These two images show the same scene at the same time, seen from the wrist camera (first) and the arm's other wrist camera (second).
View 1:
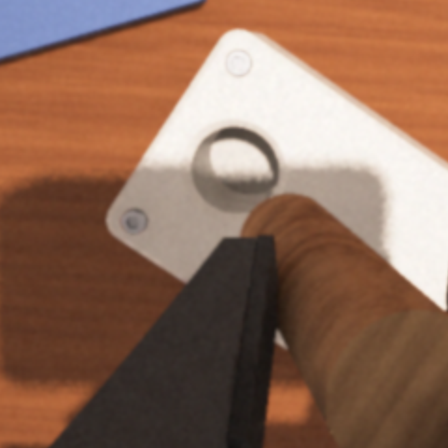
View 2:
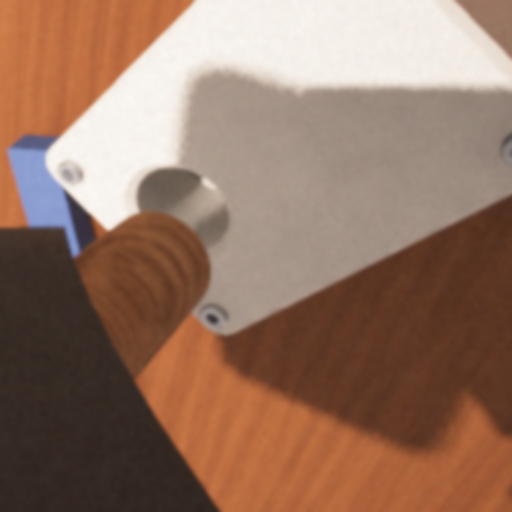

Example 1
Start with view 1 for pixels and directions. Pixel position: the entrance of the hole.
(233, 171)

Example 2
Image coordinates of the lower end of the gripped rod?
(288, 241)

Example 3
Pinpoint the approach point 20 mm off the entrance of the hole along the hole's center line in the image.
(213, 190)

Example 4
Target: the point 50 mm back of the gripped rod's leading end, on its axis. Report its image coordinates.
(391, 371)

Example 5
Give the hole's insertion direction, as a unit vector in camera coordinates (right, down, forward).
[0.00, -0.16, 0.99]

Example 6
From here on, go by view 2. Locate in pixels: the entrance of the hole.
(177, 214)

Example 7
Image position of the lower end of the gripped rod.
(155, 264)

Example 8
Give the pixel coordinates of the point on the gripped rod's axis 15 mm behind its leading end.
(111, 307)

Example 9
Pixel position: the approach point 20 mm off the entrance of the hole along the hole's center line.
(126, 285)

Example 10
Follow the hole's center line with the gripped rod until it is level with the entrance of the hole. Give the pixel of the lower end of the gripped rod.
(226, 165)

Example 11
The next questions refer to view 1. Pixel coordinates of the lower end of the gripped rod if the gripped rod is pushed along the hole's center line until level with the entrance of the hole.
(302, 206)

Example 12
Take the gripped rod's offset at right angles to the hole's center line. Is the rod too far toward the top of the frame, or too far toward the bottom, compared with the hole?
Too far toward the bottom

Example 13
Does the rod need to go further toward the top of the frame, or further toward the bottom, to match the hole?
Further toward the top

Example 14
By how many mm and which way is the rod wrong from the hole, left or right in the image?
13.0 mm right

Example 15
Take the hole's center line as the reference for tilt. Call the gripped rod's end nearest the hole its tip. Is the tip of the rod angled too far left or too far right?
Too far left

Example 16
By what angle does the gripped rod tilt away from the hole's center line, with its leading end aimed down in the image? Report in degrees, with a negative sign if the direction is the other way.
0
